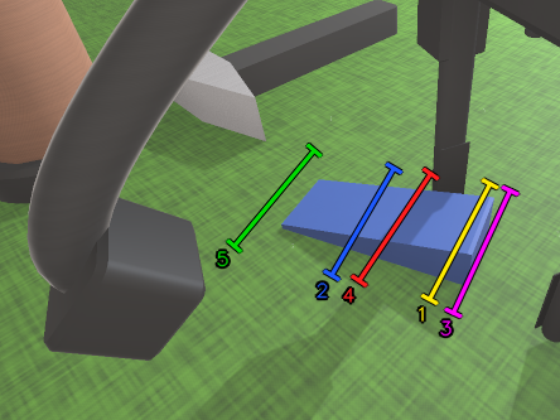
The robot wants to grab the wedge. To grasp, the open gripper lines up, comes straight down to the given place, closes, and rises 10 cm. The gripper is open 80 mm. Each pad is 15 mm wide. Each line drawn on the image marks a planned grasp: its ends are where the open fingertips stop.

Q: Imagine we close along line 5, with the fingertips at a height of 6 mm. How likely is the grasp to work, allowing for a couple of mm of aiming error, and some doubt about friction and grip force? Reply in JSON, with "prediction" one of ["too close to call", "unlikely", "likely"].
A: {"prediction": "unlikely"}
